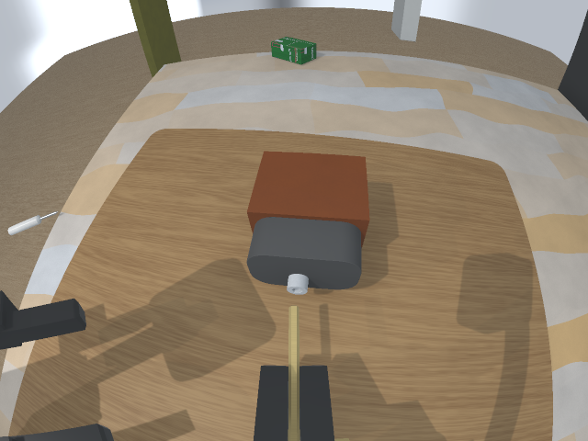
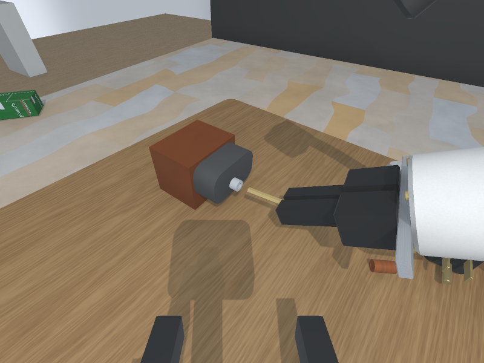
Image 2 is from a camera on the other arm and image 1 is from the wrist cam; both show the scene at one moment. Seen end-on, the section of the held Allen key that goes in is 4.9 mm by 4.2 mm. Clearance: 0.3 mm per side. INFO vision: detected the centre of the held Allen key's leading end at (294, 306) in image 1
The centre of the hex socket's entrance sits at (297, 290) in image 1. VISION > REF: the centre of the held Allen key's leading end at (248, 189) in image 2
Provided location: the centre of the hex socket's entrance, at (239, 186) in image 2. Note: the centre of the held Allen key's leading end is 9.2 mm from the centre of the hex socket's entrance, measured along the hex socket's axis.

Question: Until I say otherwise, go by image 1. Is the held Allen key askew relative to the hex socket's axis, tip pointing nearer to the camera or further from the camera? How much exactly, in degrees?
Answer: Further, 2°

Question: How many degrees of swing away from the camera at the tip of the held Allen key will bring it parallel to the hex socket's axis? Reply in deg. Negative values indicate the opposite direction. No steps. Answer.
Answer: -2
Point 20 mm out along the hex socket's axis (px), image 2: (259, 196)
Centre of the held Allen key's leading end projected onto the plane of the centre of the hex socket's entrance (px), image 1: (296, 289)
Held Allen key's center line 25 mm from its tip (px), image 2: (276, 200)

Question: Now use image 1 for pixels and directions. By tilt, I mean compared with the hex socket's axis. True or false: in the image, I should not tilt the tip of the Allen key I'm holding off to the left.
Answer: True

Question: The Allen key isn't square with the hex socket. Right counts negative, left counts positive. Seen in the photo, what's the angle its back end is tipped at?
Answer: -7°
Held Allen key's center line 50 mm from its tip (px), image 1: (294, 412)
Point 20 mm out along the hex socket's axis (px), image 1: (292, 329)
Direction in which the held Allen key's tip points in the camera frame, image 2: [-0.88, -0.33, 0.35]

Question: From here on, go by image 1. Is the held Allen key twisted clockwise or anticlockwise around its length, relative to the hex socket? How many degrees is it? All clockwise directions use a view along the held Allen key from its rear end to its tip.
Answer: Hard to tell from this view: somewhere between 9° clockwise and 37° anticlockwise. A closer look or another angle would help.
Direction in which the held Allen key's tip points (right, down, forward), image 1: [0.00, -0.79, 0.61]
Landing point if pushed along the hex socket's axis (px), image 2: (239, 185)
